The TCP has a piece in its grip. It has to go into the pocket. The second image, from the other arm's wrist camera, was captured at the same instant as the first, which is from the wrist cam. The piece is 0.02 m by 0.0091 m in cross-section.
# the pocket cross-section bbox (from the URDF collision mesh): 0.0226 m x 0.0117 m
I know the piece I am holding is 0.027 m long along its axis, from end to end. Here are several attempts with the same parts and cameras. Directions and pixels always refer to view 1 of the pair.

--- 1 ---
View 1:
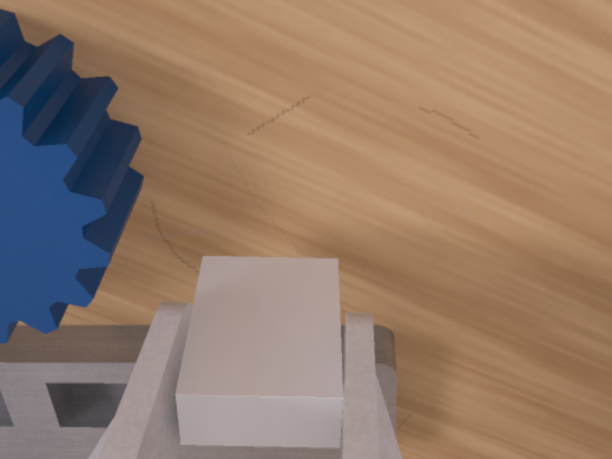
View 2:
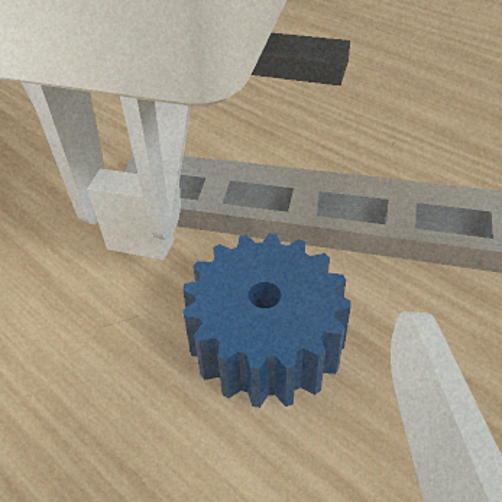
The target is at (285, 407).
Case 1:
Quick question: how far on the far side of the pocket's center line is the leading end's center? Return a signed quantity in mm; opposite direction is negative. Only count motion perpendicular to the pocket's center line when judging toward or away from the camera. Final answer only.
-32.2
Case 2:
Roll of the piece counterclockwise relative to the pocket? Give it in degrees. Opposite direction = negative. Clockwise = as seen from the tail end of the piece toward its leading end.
-4
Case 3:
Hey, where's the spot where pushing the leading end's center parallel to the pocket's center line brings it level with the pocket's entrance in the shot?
(273, 263)

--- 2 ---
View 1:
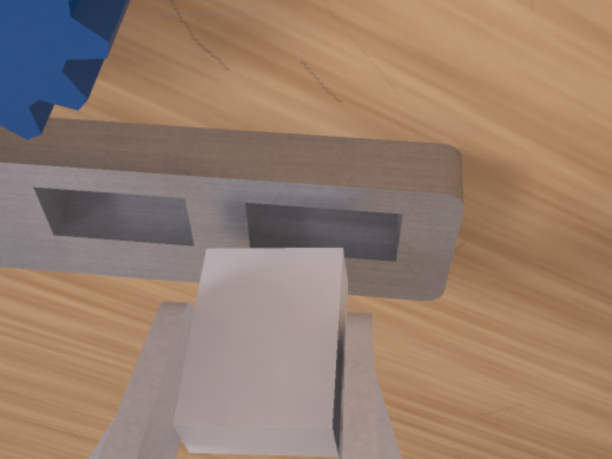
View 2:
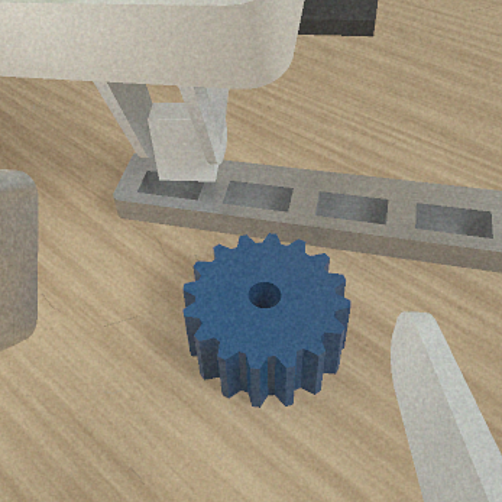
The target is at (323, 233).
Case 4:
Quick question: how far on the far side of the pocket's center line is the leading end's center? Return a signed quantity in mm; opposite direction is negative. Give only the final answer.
+3.5
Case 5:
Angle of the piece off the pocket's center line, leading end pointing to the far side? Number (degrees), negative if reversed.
0
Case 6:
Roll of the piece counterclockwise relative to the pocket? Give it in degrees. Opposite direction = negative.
+7
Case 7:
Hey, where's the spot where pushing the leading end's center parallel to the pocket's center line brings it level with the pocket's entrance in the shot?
(282, 241)
